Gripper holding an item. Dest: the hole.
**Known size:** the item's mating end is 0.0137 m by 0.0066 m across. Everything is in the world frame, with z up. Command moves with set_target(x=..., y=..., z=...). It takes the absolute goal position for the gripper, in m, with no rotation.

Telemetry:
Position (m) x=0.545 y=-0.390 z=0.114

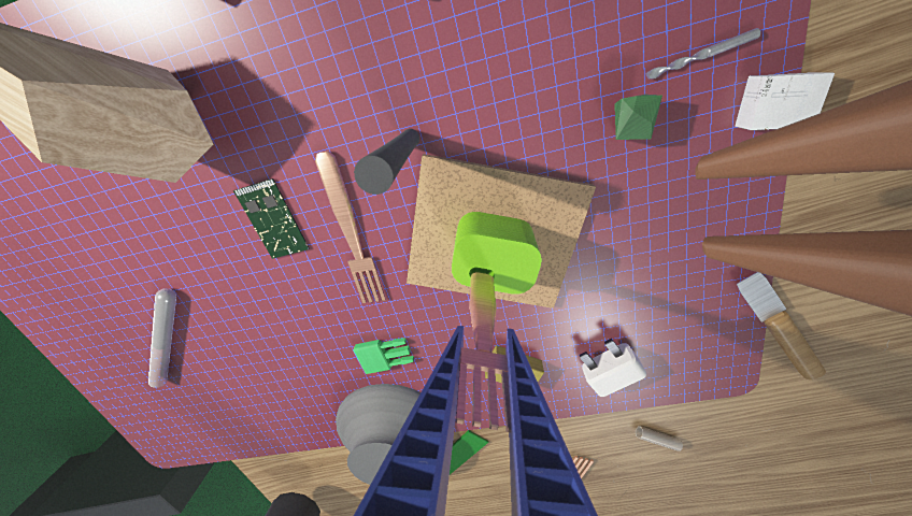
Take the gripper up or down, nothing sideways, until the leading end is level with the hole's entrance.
set_target(x=0.545, y=-0.390, z=0.111)
